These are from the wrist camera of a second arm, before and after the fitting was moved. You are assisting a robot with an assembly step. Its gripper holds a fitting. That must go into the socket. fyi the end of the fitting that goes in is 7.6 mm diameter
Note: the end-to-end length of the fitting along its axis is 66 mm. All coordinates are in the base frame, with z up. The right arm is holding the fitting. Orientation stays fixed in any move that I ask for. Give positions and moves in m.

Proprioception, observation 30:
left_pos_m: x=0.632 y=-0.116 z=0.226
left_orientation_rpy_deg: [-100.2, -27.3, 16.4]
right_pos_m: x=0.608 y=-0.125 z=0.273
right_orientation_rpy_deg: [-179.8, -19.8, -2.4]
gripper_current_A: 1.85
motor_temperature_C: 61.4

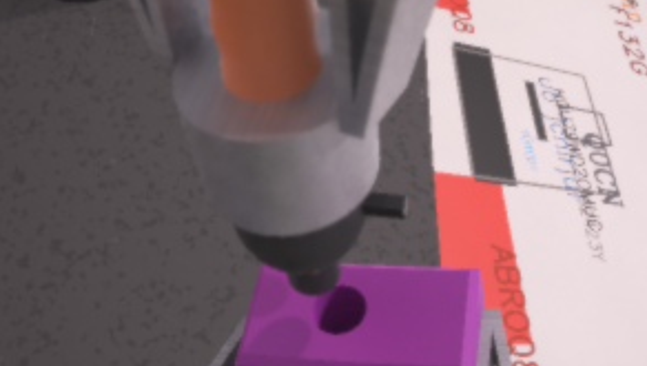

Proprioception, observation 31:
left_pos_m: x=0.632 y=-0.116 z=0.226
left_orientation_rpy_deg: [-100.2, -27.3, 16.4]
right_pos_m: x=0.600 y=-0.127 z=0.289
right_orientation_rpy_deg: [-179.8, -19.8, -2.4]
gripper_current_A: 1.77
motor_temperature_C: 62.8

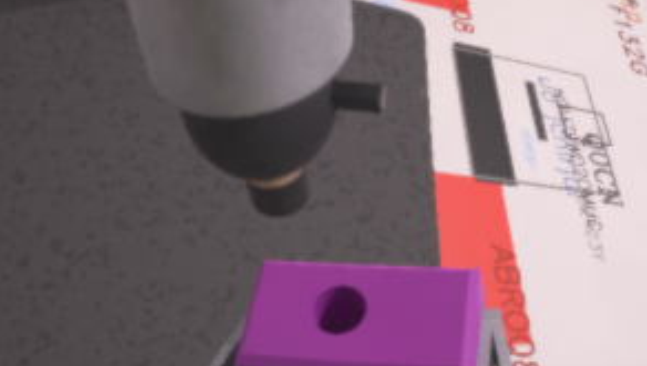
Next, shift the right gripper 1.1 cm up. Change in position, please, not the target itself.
x=0.000 y=0.000 z=0.011
